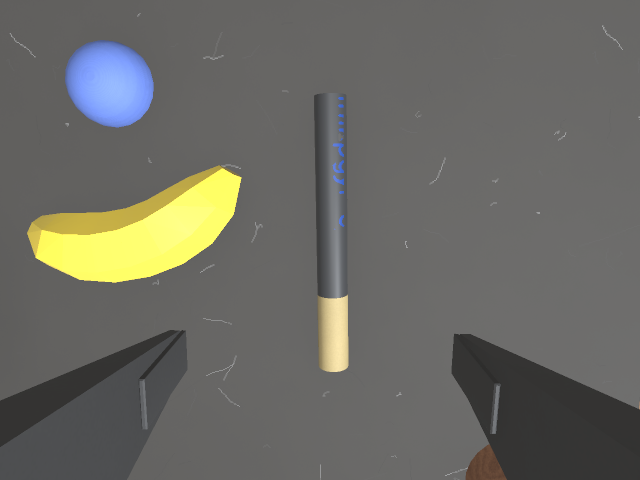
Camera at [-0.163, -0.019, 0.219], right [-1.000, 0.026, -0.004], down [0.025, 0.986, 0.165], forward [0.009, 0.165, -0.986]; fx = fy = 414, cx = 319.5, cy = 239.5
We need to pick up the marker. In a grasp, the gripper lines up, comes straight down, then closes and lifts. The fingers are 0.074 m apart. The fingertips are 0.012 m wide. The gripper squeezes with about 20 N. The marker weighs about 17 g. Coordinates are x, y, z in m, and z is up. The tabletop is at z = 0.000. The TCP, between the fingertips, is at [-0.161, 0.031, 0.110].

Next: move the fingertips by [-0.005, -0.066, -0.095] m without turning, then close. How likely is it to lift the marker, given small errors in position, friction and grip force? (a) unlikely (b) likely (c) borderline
a

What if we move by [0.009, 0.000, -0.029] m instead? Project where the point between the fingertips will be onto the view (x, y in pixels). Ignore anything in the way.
[292, 315]

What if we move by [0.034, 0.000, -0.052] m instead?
[235, 298]

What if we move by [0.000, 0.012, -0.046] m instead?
[321, 330]

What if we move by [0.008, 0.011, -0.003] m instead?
[293, 383]
